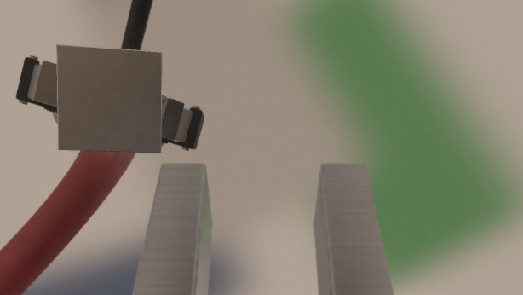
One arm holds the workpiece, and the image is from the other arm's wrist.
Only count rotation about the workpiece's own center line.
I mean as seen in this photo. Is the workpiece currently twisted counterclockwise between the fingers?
yes
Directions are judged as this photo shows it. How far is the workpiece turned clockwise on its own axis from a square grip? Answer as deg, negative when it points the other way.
-14
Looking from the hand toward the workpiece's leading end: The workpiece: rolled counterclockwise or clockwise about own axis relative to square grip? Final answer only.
clockwise
